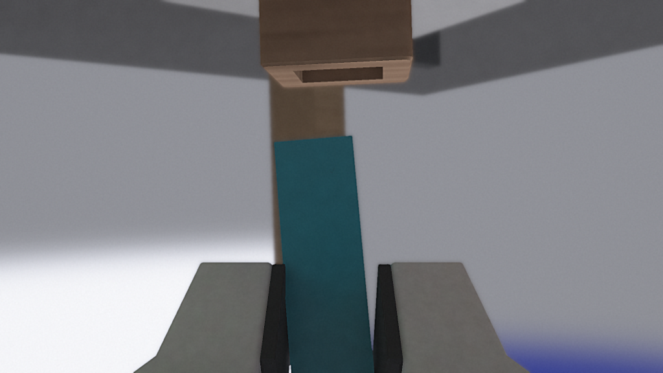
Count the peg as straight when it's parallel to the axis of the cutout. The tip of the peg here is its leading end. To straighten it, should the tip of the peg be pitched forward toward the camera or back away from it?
The tip should be pitched forward toward the camera.
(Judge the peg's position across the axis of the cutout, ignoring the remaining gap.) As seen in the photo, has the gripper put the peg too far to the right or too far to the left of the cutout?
It has put it too far to the left.
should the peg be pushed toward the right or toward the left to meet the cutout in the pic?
toward the right
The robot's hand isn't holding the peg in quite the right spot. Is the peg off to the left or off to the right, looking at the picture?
It's off to the left.
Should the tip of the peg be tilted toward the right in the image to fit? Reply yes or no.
yes
